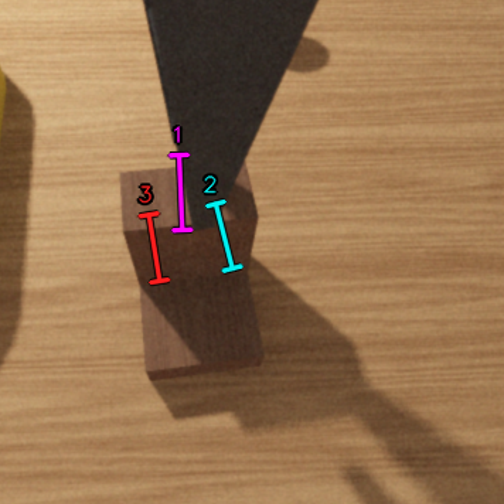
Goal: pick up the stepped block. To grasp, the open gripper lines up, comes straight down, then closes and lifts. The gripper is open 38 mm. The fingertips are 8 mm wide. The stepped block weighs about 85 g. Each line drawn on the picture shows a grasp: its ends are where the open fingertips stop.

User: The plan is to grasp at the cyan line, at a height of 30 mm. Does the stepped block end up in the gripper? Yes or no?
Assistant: Yes
